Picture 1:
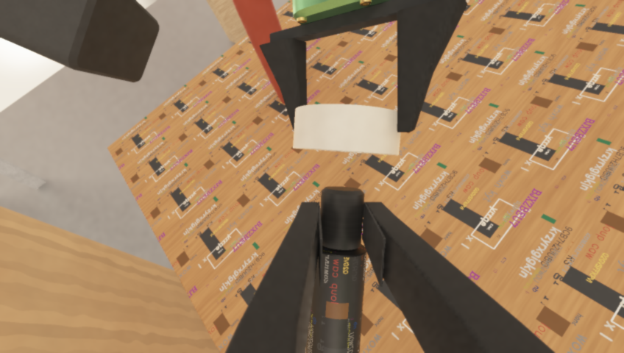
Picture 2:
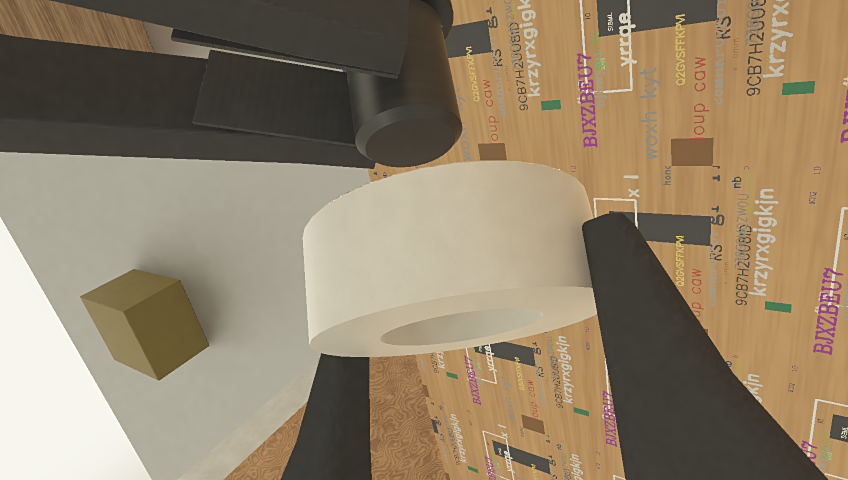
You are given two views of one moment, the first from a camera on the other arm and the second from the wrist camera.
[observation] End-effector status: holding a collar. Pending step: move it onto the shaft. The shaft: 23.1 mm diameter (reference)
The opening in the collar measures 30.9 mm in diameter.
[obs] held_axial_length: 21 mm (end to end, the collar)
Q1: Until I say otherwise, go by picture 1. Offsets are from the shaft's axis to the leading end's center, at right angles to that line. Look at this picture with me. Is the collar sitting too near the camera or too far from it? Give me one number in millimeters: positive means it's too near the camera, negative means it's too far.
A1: -4.3 mm
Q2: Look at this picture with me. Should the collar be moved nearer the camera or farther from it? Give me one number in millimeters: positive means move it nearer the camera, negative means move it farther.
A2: +4.3 mm
